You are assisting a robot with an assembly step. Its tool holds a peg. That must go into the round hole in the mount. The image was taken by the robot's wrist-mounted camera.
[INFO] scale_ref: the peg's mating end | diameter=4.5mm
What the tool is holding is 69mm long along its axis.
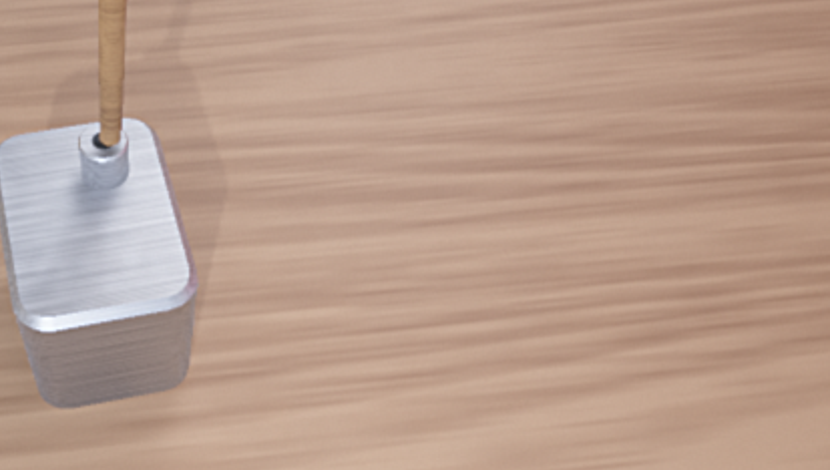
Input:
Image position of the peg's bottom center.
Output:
[110, 136]
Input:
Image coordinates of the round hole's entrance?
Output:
[103, 140]
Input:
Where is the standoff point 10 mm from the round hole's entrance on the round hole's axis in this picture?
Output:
[100, 101]
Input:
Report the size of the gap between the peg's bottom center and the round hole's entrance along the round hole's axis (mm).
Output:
2 mm
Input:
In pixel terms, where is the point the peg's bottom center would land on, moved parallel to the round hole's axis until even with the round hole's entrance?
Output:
[110, 143]
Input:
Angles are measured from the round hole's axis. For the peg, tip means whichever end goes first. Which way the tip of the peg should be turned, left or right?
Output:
It should be turned to the right.
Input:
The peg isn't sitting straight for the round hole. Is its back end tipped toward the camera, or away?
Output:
Toward
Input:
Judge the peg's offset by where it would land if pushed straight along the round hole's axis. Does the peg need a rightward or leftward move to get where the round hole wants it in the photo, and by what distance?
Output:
Leftward, 2 mm
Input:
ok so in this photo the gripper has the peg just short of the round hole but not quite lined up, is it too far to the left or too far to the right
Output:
too far to the right
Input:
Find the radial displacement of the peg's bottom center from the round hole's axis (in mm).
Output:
2 mm
